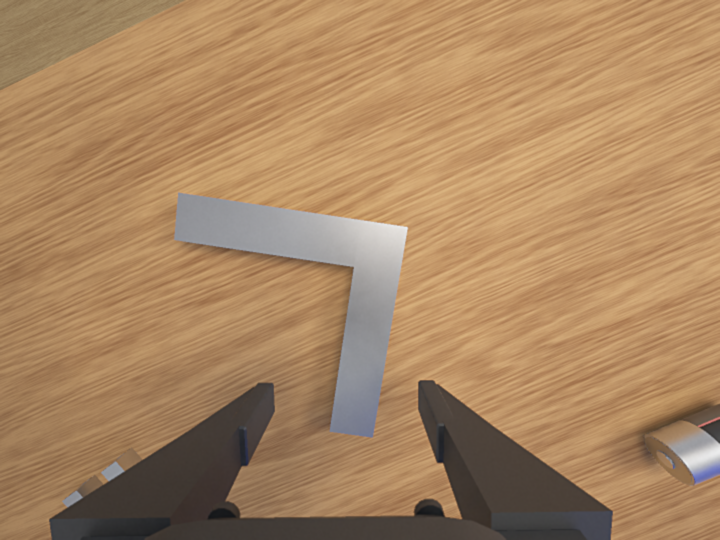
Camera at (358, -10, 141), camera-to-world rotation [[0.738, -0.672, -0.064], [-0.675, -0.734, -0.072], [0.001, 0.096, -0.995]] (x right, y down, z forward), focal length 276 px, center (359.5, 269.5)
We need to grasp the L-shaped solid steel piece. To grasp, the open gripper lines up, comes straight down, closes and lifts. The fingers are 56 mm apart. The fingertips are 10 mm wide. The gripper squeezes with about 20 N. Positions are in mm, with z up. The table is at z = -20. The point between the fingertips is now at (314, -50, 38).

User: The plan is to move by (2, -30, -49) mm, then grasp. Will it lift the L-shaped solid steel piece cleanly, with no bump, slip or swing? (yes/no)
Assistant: no

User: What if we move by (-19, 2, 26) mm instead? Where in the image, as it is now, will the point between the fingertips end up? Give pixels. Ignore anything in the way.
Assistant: (292, 480)

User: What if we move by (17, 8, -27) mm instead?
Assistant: (364, 331)

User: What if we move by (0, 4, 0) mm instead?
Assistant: (338, 388)

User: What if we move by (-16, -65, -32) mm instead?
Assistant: (410, 468)
